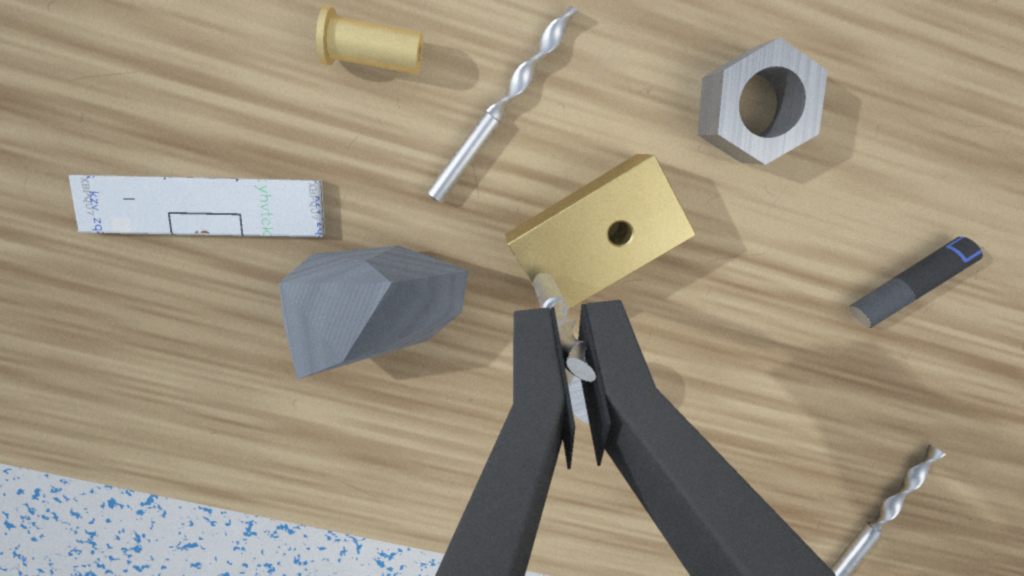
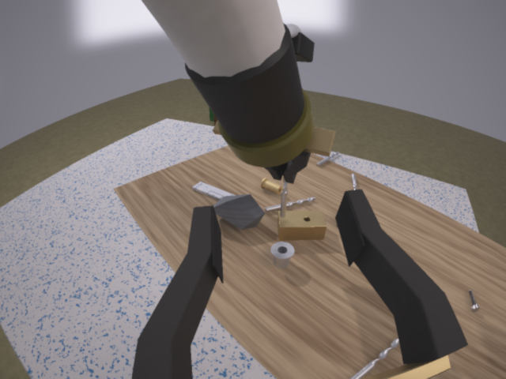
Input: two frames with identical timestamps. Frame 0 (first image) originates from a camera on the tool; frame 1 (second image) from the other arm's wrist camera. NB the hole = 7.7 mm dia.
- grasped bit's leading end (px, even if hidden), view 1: [543, 282]
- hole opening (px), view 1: [620, 233]
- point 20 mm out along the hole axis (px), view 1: [637, 244]
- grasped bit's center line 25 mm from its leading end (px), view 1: [551, 302]
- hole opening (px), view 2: [307, 219]
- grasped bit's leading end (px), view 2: [282, 216]
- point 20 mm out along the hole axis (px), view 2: [309, 204]
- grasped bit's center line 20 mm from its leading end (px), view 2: [283, 201]
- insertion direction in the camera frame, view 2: [0.00, 0.84, 0.54]
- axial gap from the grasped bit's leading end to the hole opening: 4.0 mm
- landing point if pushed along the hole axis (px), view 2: [282, 218]
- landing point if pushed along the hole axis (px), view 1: [542, 279]
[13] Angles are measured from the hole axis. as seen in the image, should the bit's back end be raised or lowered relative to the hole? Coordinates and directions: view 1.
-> it should be lowered.
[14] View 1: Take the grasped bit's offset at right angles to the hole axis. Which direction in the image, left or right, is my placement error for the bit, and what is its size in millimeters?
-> Left, 24.5 mm
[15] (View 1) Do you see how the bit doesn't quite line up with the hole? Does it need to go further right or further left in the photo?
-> It needs to go further right.
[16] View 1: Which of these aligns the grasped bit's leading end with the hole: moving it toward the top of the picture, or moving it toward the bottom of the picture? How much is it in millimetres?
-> 14.5 mm up
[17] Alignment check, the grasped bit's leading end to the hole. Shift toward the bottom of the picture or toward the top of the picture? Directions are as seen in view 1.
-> up
